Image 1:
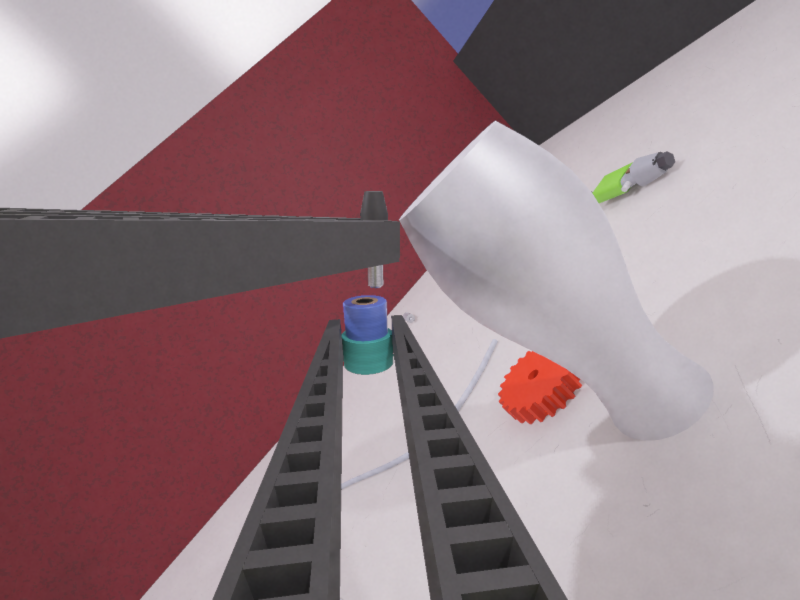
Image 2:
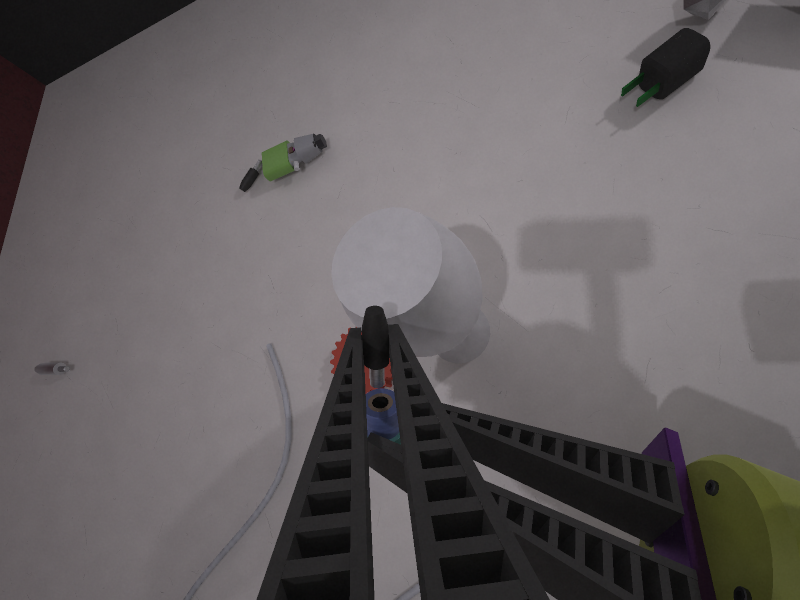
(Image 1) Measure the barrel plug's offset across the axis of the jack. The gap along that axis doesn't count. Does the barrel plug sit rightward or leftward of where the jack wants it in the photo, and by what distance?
Rightward, 4.1 mm
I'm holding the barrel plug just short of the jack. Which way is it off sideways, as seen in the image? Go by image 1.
Right.
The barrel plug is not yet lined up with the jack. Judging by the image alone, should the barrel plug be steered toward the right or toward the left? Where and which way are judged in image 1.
Toward the left
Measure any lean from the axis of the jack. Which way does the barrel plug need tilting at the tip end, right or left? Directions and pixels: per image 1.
Right
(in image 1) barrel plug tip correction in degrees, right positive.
2.1
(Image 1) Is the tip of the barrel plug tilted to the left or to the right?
The tip is tilted to the left.
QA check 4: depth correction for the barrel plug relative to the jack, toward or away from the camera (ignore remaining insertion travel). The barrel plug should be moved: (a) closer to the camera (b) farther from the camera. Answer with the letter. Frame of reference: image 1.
a
